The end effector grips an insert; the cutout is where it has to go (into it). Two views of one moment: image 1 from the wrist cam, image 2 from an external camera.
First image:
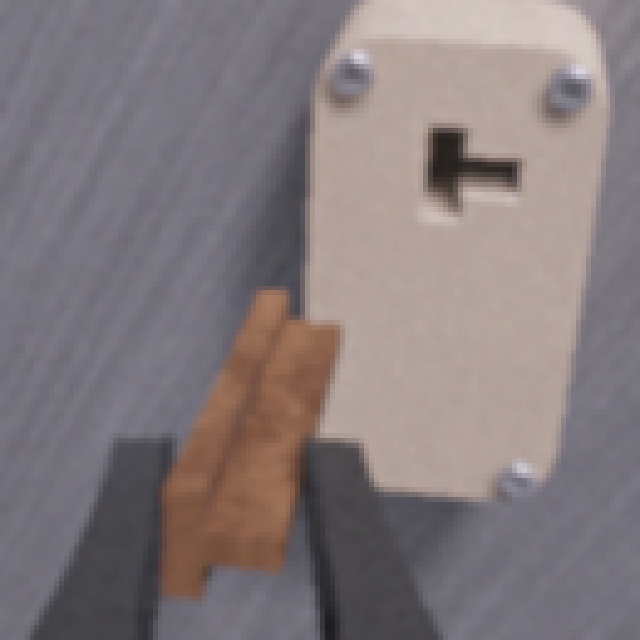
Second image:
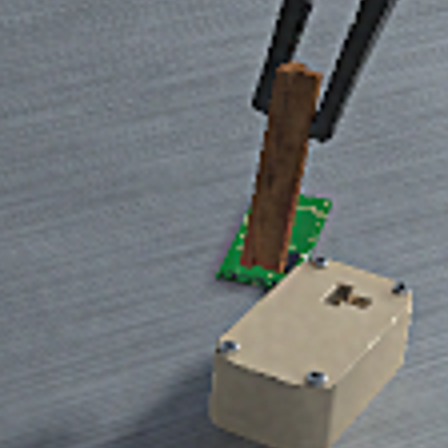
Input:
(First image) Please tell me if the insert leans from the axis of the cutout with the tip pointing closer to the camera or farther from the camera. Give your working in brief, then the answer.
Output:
Tip at (300, 333)
50 mm back along its center line: (244, 486)
If it were straight, that would be at (230, 542)
The difference has a component of 54.4 px closer to the camera
At about 7.51 px/mm, that's 54.4 / 7.51 = 7.2 mm
Its tail end leans asin(7.2 / 50) = 8° that way, so its tip points farther from the camera
=> farther

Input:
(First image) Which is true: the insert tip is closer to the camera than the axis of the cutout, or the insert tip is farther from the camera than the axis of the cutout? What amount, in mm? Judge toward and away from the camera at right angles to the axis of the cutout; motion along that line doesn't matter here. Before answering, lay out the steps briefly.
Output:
The first image: tip at (300, 333), cutout at (470, 176)
The second image: tip at (264, 265), cutout at (348, 298)
Let g be the gap along the axis, d the offset away from the first image's camera, and s the offset to the right in the first image
s ≈ -18.0 mm
In the first image it looks 23.8 mm out along the axis: 0.35 g + 0.93 d + 0.13 s = 23.8
In the second image it looks 6.6 mm out along the axis: 0.86 g - 0.45 d - 0.26 s = 6.6
Solving: g = 14.2 mm, d = 22.8 mm
=> farther, 22.8 mm

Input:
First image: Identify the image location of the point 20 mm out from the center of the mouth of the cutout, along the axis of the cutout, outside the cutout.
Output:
(463, 232)

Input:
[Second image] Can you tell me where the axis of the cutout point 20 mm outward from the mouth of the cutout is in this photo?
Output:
(355, 243)

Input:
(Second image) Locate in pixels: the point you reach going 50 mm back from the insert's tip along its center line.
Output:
(294, 114)

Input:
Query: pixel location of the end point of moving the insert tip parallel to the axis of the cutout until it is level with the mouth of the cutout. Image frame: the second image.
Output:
(260, 304)

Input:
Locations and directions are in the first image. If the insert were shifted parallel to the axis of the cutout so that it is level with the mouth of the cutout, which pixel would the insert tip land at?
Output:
(314, 290)
